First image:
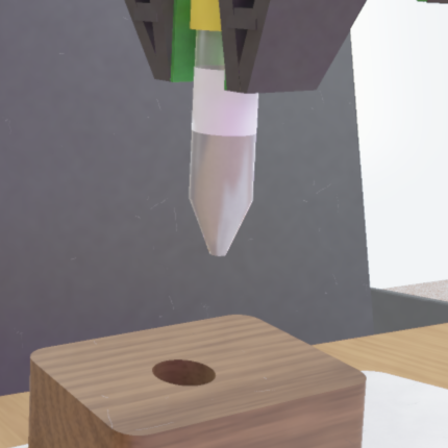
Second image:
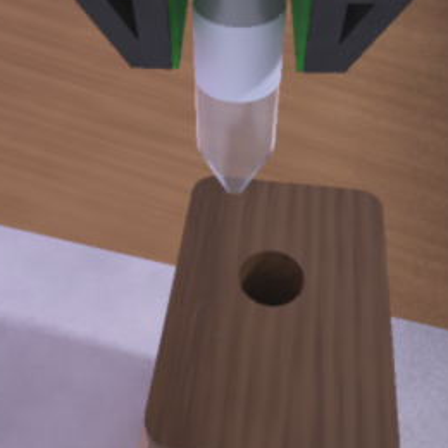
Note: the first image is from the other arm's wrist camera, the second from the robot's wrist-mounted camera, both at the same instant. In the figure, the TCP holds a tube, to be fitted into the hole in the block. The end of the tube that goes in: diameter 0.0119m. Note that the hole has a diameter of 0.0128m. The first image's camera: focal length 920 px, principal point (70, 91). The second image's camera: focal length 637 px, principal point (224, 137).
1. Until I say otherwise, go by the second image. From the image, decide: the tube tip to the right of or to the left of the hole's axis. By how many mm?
Left, 7.7 mm
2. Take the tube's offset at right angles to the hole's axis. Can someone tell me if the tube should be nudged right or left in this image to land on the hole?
It should be nudged right.
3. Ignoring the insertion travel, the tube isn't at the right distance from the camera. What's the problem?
It's too close to the camera.
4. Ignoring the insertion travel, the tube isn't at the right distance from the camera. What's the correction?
Move it farther from the camera.
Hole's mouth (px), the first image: (183, 372)
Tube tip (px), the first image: (217, 253)
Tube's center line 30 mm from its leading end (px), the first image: (225, 98)
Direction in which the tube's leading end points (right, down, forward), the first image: [-0.03, 0.99, 0.11]
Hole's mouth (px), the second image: (271, 277)
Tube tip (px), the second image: (234, 187)
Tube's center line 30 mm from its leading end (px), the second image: (238, 37)
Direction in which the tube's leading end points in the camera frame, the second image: [-0.01, 0.72, 0.69]
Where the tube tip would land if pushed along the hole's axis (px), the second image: (231, 277)
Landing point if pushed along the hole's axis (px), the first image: (211, 386)
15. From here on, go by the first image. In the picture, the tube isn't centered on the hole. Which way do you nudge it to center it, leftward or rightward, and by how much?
Leftward, 5.5 mm
